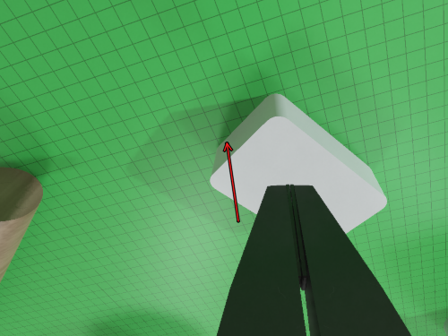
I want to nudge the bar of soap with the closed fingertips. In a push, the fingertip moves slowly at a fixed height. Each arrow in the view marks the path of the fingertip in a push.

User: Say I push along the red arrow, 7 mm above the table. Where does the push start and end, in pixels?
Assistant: From (238, 221) to (226, 143)

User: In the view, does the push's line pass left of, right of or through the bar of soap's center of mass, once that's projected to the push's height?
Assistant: Left of it

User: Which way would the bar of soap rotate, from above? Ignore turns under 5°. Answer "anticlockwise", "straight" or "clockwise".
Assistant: clockwise
